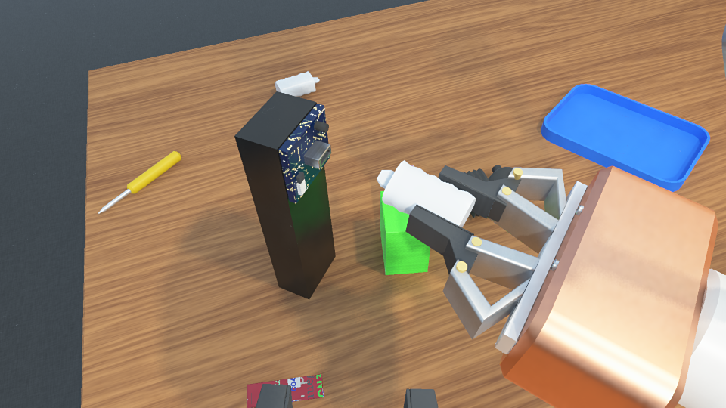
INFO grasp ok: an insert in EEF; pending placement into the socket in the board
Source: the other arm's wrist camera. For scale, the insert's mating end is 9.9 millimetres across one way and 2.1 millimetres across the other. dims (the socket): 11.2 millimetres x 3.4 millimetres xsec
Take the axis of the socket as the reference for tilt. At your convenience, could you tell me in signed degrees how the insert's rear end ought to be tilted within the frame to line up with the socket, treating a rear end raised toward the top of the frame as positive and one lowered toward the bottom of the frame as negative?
+9.6°
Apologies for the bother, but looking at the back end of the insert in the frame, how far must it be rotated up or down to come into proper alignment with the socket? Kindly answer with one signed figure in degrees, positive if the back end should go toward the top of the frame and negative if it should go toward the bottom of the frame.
+9.6°
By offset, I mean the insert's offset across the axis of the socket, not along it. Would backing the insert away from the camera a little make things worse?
No
